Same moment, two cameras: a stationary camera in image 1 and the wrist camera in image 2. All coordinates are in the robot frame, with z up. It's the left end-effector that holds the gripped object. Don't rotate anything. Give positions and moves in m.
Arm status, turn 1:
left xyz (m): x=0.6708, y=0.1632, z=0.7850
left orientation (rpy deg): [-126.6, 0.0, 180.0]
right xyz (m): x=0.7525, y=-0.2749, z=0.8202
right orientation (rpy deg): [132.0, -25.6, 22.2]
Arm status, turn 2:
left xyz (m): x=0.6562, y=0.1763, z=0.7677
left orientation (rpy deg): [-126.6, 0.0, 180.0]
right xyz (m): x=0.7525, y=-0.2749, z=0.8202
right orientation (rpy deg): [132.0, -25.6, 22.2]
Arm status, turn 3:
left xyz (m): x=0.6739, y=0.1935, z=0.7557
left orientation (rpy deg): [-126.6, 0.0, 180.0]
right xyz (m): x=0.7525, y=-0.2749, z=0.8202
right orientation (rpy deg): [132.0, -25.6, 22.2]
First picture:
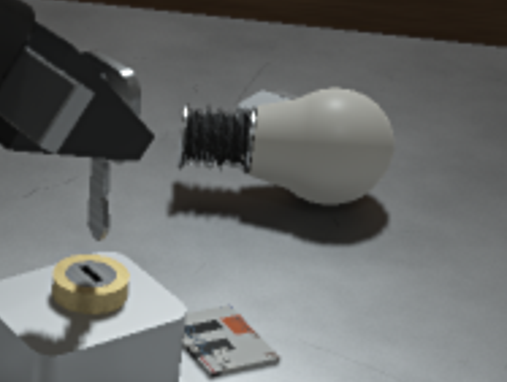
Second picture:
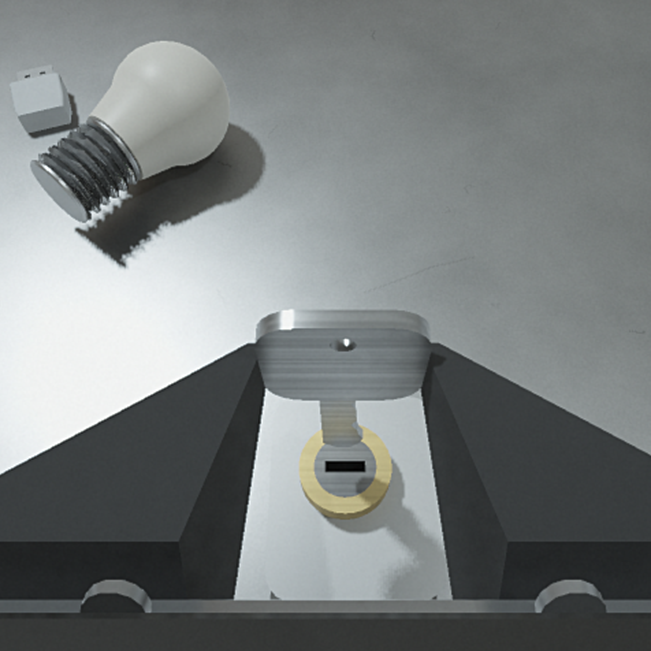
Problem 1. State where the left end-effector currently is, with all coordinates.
x=0.6739, y=0.1935, z=0.7557
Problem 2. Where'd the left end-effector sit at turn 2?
x=0.6562, y=0.1763, z=0.7677
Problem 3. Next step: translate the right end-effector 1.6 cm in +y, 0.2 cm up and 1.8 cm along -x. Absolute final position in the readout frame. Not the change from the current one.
x=0.7345, y=-0.2589, z=0.8222
